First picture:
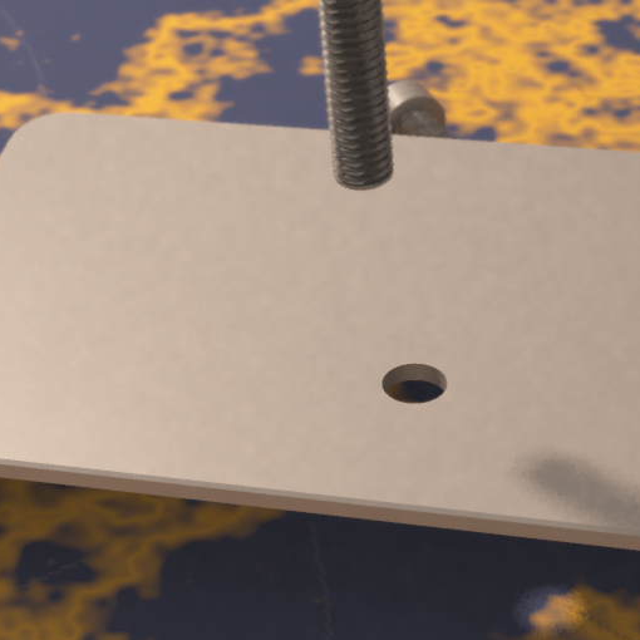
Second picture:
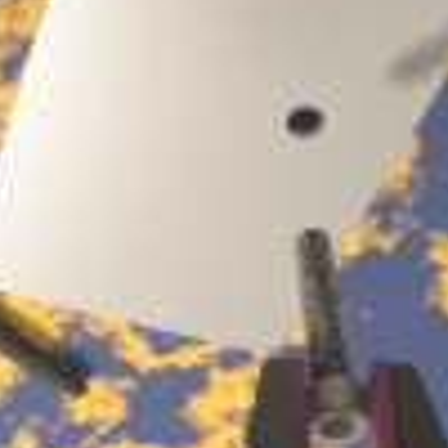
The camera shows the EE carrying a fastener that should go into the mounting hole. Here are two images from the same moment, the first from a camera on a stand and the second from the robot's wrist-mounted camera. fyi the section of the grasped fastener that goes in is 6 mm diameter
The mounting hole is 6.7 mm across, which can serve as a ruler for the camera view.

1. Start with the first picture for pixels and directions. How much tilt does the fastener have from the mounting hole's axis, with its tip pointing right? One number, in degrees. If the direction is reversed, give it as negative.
+2.4
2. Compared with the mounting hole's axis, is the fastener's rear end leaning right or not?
no
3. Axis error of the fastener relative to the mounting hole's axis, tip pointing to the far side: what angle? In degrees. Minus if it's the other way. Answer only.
+0.5
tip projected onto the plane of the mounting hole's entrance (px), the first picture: (369, 382)
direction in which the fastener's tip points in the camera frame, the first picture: [0.12, 0.79, 0.60]
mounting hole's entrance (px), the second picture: (305, 122)
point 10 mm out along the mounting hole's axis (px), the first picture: (413, 304)
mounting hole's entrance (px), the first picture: (414, 383)
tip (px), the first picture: (363, 175)
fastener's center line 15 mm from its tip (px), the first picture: (353, 39)
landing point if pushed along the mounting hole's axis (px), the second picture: (297, 143)
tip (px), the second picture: (312, 240)
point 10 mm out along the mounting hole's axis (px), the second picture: (310, 157)
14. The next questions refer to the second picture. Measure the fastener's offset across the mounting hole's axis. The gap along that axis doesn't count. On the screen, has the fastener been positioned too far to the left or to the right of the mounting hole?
It has been positioned too far to the left.
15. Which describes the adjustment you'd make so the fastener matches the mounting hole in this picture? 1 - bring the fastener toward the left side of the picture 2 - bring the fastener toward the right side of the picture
2
